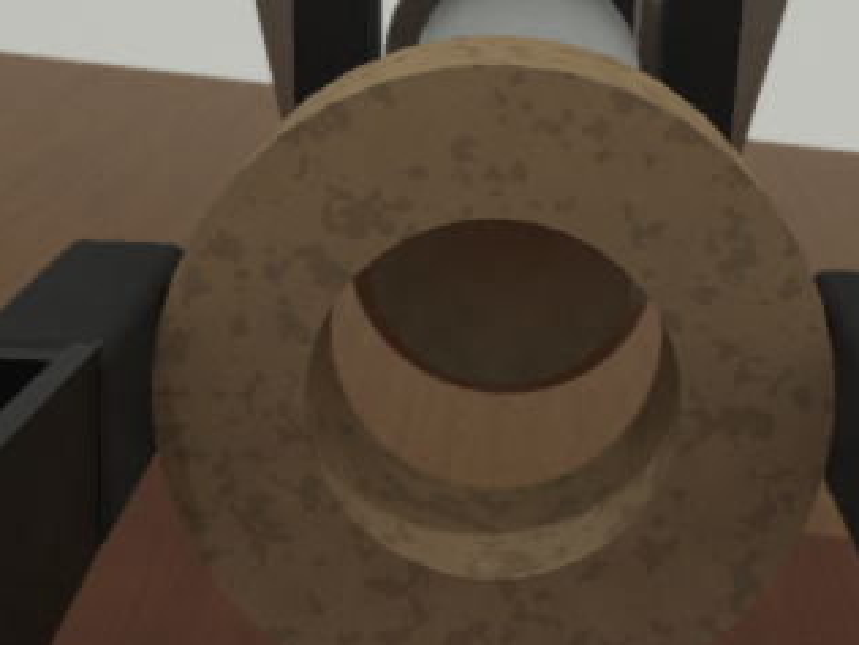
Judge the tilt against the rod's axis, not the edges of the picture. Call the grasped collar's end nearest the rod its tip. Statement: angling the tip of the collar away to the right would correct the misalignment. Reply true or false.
true
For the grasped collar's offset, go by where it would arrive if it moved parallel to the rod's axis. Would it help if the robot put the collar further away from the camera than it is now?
No
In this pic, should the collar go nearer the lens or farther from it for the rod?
Nearer
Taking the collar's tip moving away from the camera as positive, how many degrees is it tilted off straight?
8°
